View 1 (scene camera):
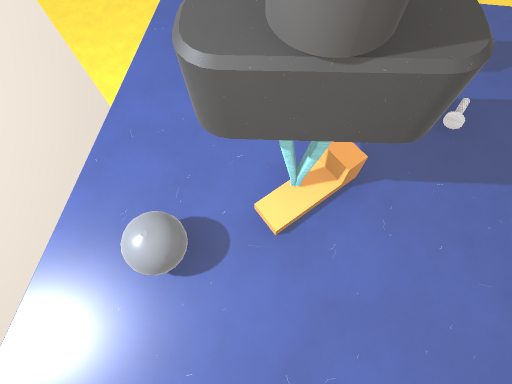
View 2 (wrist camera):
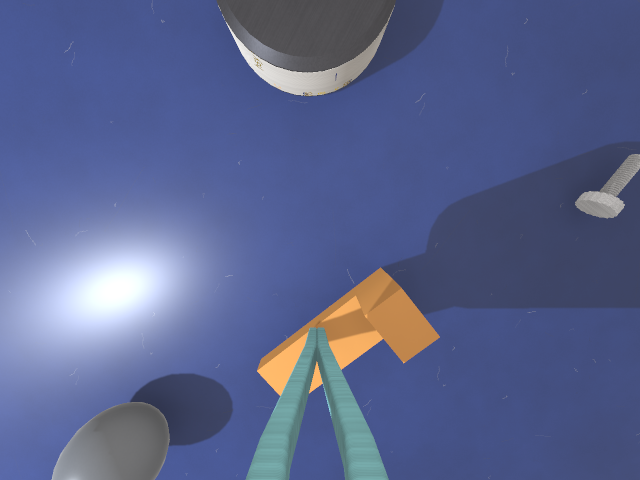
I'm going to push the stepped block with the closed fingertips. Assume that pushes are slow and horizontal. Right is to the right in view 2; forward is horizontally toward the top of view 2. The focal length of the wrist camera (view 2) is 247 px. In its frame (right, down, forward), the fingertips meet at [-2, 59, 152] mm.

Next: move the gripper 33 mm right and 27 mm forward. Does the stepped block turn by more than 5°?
Yes.

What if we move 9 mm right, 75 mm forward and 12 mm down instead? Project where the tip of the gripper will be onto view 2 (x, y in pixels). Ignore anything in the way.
[330, 212]

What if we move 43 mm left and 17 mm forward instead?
[245, 310]
